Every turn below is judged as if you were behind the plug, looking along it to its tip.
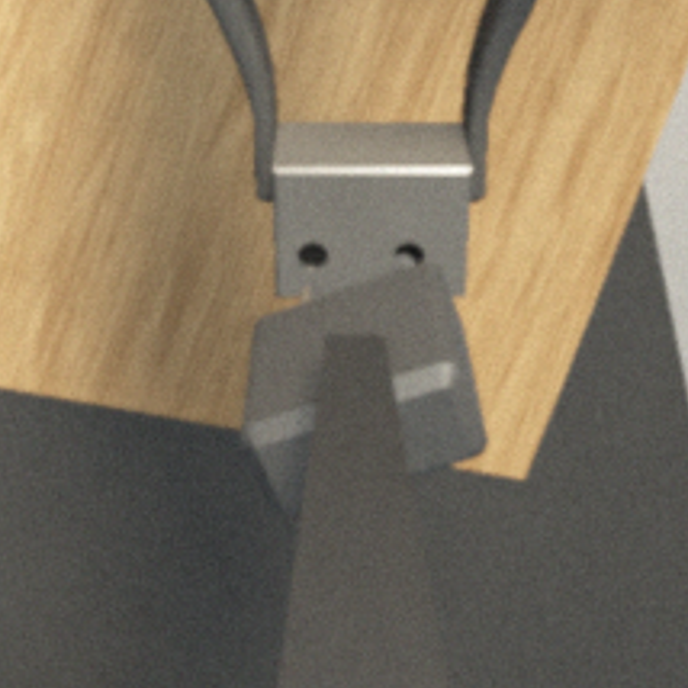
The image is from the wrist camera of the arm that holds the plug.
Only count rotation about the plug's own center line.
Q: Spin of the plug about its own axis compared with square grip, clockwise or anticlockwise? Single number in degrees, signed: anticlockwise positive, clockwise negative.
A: 20.1
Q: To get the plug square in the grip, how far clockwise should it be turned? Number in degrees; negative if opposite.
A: 20.1
